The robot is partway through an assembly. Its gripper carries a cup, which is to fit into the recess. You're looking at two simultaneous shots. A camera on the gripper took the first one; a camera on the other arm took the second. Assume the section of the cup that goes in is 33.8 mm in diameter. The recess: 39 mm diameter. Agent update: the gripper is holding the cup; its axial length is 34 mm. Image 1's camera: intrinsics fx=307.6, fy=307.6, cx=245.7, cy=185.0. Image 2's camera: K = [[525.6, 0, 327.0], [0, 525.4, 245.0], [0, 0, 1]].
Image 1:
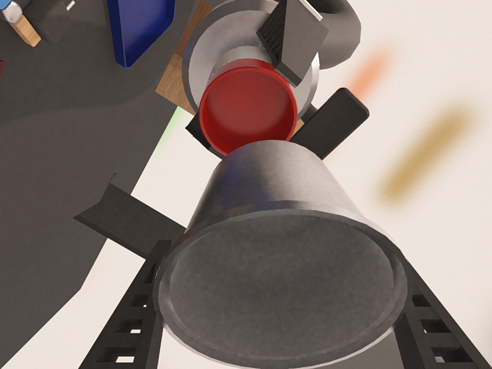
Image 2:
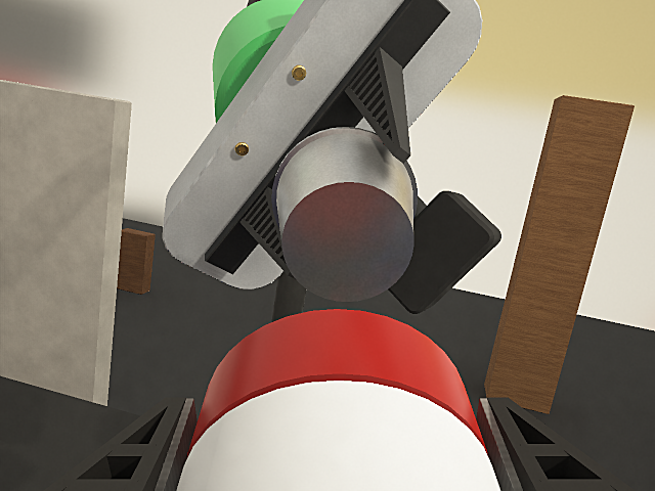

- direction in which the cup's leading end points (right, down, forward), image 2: [0.00, 0.42, -0.91]
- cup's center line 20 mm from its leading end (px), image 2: (345, 215)
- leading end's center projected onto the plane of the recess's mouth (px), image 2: (360, 399)
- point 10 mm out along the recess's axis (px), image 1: (248, 127)
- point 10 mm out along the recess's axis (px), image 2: (335, 377)
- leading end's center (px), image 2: (347, 245)
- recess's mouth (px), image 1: (248, 118)
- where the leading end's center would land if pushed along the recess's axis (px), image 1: (261, 117)
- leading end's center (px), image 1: (269, 196)

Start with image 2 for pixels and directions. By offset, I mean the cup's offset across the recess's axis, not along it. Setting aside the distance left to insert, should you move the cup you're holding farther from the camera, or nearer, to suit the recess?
Farther

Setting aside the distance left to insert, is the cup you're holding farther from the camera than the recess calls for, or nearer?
Nearer

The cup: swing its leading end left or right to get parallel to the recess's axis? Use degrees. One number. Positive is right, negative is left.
0
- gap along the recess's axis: 56.8 mm
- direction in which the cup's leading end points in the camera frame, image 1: [0.00, -0.56, 0.83]
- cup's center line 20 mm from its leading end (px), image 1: (275, 250)
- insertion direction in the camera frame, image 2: [0.00, 0.43, -0.90]
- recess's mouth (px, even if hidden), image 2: (335, 418)

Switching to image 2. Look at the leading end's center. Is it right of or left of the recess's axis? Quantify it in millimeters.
4.1 mm right
